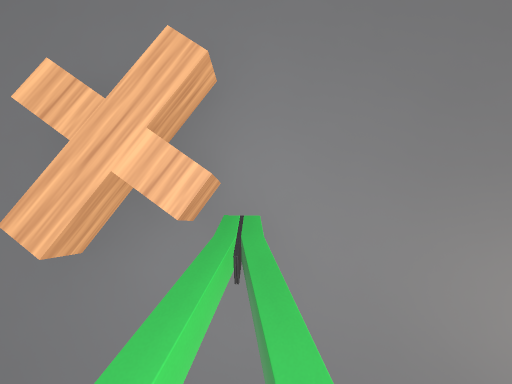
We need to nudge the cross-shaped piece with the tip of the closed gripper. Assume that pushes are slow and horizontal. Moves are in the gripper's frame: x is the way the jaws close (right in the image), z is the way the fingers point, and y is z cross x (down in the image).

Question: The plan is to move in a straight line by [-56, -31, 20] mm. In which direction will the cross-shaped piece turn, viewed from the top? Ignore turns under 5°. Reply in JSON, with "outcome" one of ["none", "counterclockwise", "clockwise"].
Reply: {"outcome": "none"}

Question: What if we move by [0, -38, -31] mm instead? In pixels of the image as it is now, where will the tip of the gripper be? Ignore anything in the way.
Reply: [233, 187]

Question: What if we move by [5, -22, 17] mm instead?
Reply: [252, 181]

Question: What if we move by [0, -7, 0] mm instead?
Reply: [242, 216]
